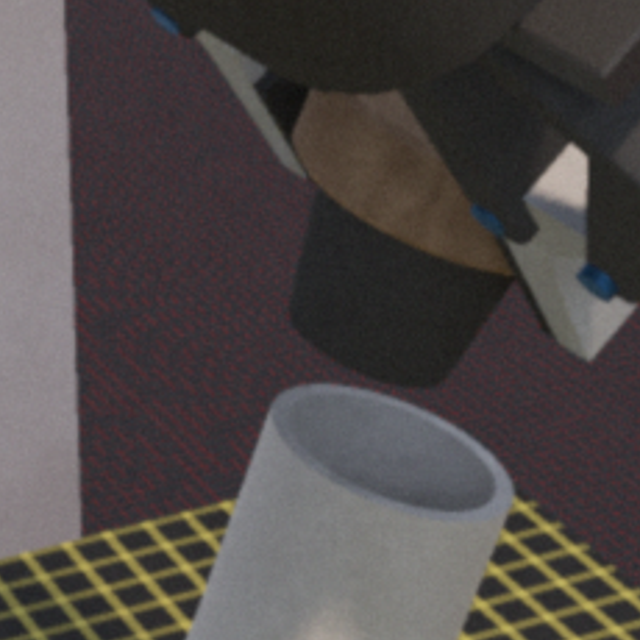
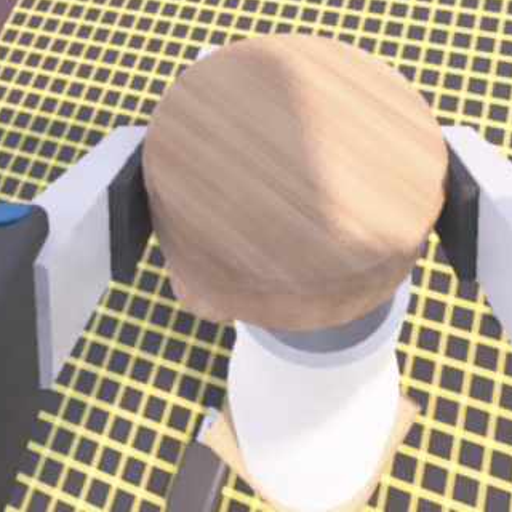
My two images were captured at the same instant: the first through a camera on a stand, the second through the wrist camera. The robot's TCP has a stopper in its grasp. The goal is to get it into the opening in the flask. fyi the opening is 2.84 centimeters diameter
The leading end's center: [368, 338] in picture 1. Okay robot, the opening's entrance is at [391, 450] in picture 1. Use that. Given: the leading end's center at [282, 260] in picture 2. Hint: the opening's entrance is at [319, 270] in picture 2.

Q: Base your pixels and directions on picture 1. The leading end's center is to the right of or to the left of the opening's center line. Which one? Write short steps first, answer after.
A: Leading end at [368, 338], opening at [391, 450]
Gap along the axis ≈ 13.6 mm
Pushed straight in, it lands at [335, 428]
Its miss has a component of 60.9 px to the left
Scale that way ≈ 7.8 px/mm
Offset = 60.9 / 7.8 = 7.8 mm
Final answer: left

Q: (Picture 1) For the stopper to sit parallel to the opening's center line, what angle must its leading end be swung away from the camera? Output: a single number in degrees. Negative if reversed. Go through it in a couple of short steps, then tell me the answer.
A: Leading end at [368, 338]
20 mm back along its center line: [427, 207]
If it were straight, that would be at [419, 201]
The difference has a component of 1.8 px nearer to the camera
At about 2.55 px/mm, that's 1.8 / 2.55 = 0.7 mm
Its rear end leans asin(0.7 / 20) = 2° that way, so its leading end points further from the camera
Final answer: -2

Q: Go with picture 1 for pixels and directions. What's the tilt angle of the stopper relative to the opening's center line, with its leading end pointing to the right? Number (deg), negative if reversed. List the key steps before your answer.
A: Leading end at [368, 338]
20 mm back along its center line: [427, 207]
If it were straight, that would be at [419, 201]
The difference has a component of 9.5 px to the right
At about 8.02 px/mm, that's 9.5 / 8.02 = 1.2 mm
Its rear end leans asin(1.2 / 20) = 3° that way, so its leading end points to the left
Final answer: -3
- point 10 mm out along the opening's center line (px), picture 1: [416, 384]
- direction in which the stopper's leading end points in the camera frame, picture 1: [-0.32, 0.88, 0.34]
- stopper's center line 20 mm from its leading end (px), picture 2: [290, 197]
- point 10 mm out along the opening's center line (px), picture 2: [321, 245]
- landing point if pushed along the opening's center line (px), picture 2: [283, 294]
